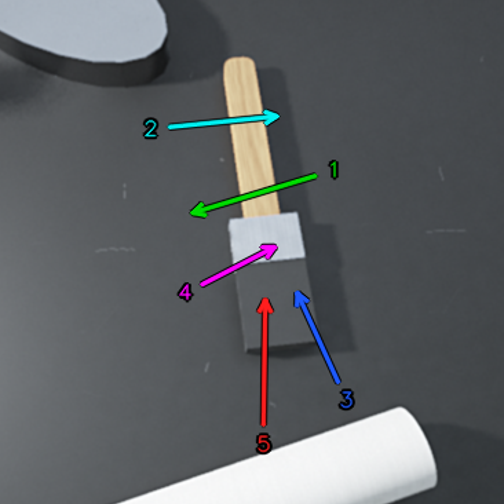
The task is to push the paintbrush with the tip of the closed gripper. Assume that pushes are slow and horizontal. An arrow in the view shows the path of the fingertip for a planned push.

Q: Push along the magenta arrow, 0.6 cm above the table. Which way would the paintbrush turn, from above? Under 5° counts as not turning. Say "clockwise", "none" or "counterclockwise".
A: counterclockwise
